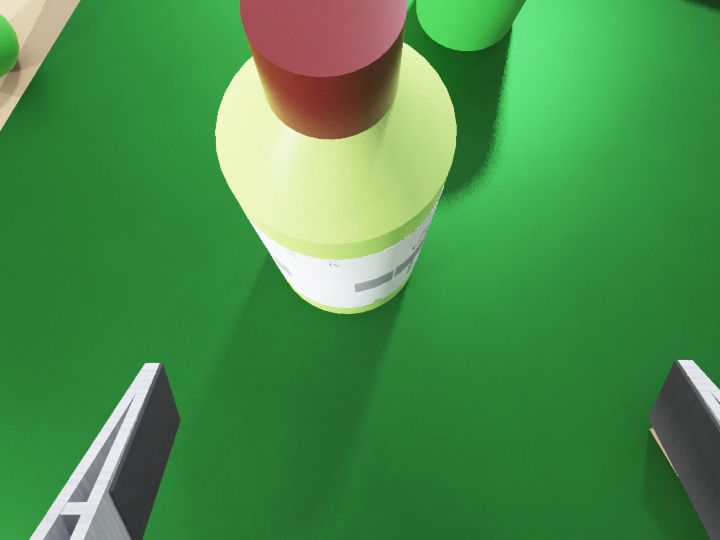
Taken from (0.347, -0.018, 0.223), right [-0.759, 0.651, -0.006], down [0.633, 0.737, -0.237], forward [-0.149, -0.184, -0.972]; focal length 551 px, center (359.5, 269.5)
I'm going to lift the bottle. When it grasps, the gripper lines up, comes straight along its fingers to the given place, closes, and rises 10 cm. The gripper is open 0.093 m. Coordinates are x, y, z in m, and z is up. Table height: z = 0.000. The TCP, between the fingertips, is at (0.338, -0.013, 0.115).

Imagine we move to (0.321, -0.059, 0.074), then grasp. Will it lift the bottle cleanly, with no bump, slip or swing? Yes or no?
Yes

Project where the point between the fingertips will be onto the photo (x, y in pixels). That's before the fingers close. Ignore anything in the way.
(337, 229)

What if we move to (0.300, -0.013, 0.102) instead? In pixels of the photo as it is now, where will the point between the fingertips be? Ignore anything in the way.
(534, 282)

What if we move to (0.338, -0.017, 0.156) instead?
(429, 363)
